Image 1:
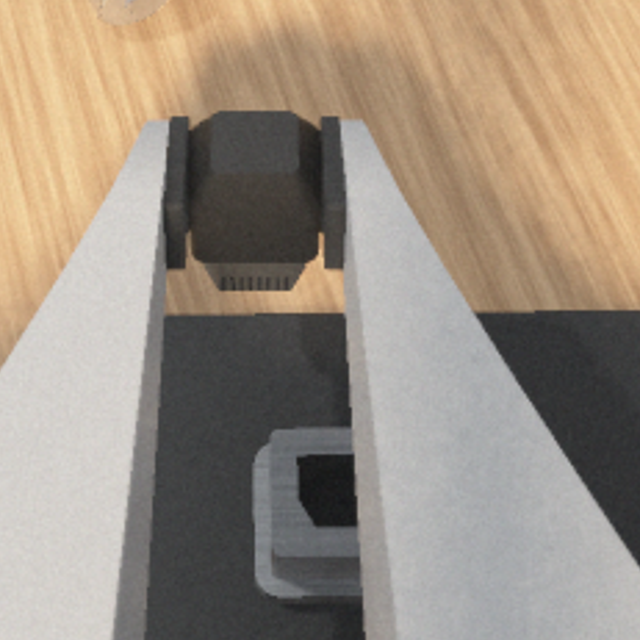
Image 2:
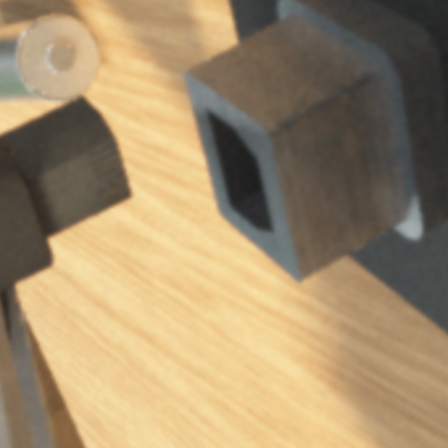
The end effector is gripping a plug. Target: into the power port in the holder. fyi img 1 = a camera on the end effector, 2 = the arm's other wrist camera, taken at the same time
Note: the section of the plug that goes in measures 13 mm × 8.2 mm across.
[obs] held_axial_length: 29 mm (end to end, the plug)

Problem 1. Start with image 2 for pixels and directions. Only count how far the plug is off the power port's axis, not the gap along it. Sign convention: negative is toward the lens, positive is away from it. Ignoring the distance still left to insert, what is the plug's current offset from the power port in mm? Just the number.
29
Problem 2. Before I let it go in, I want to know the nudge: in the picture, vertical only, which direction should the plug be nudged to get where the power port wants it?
Down
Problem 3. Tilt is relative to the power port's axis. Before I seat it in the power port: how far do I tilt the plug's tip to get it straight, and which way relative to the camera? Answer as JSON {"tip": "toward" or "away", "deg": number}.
{"tip": "away", "deg": 3}
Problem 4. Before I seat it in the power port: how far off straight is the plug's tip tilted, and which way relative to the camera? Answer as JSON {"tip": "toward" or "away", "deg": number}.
{"tip": "toward", "deg": 3}
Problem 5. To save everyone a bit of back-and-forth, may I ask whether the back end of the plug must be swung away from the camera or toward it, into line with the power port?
Toward
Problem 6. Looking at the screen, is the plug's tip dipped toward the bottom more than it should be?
Yes
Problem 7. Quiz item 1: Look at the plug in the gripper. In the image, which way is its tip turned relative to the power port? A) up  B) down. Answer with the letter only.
B
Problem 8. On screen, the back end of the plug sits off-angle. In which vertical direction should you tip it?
Down
